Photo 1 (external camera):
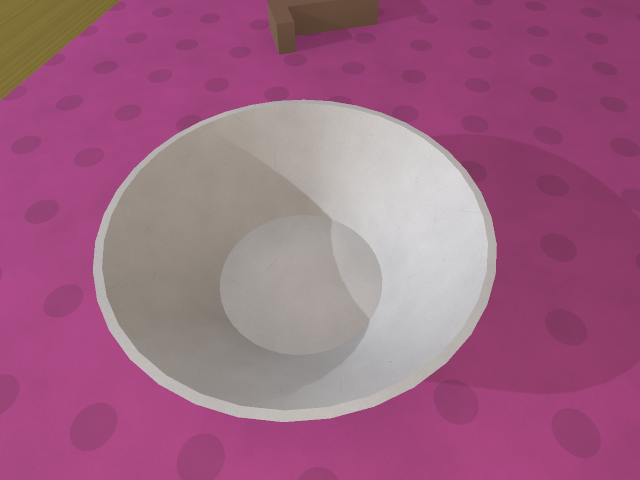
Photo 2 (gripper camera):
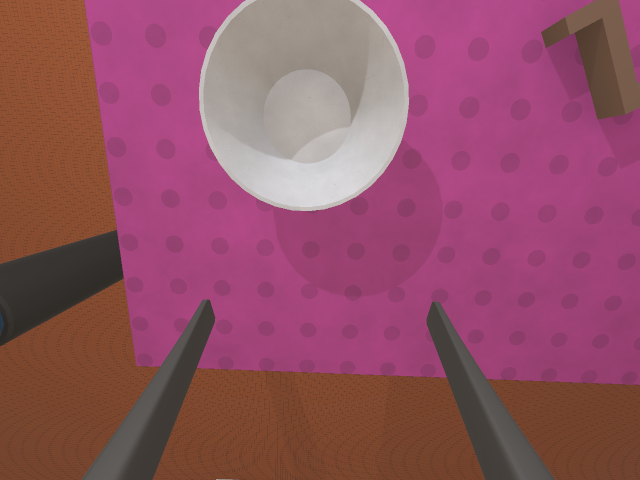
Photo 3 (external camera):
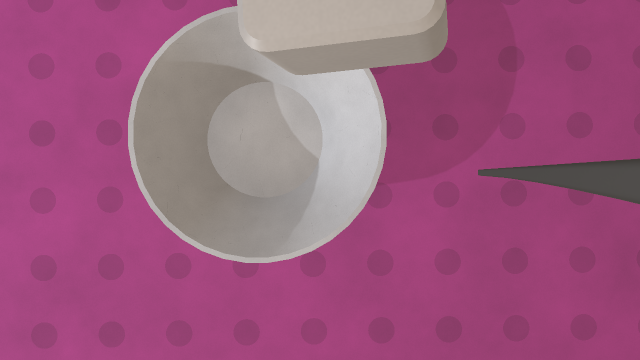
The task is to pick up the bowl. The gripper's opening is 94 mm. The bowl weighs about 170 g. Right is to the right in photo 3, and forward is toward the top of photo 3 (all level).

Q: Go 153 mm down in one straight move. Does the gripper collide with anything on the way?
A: No.
